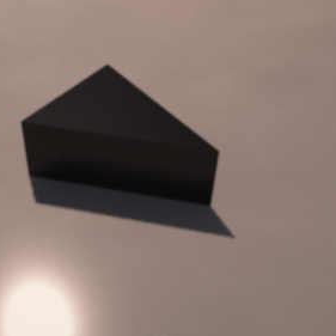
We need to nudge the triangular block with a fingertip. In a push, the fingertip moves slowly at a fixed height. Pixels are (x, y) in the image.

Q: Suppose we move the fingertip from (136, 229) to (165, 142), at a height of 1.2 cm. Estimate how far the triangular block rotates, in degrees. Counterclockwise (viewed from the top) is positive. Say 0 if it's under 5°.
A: 40
